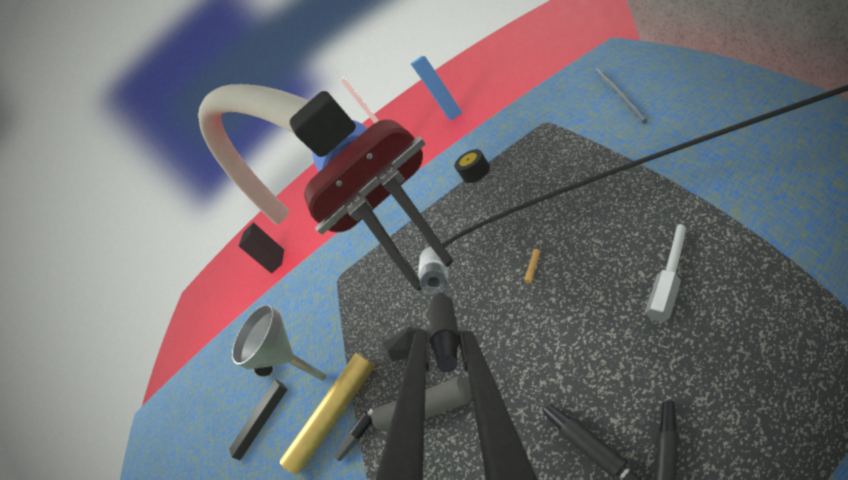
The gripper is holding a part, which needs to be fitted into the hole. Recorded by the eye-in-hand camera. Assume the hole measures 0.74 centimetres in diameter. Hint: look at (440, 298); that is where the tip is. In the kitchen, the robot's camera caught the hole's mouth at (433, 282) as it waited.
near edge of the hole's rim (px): (433, 276)
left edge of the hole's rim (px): (427, 283)
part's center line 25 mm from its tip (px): (442, 314)
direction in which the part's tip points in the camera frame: [0.01, -0.15, 0.99]
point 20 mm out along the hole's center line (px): (433, 296)
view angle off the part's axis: 19°
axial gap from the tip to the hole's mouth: 17.1 mm
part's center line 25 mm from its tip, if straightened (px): (441, 319)
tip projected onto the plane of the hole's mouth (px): (439, 286)
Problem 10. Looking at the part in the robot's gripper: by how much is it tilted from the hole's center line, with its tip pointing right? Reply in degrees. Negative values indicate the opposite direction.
-1
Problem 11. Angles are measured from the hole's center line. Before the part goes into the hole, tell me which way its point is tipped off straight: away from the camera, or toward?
Away
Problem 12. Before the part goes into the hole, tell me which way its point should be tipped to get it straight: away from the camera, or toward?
Toward
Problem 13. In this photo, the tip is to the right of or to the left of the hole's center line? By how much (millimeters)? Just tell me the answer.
3.6 mm right
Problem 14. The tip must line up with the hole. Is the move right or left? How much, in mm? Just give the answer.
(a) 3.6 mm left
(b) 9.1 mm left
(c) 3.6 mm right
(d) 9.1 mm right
a
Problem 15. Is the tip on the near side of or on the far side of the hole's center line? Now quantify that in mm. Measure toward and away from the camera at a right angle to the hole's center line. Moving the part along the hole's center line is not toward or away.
2.5 mm to the far side
